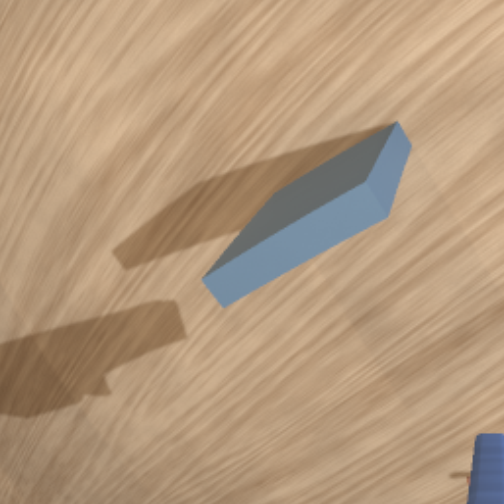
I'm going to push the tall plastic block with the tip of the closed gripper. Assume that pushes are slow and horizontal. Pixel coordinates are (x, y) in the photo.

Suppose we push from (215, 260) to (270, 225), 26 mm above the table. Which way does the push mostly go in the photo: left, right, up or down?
right

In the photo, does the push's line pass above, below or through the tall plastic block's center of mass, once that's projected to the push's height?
Through it

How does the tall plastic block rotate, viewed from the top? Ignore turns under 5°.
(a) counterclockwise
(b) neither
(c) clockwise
b
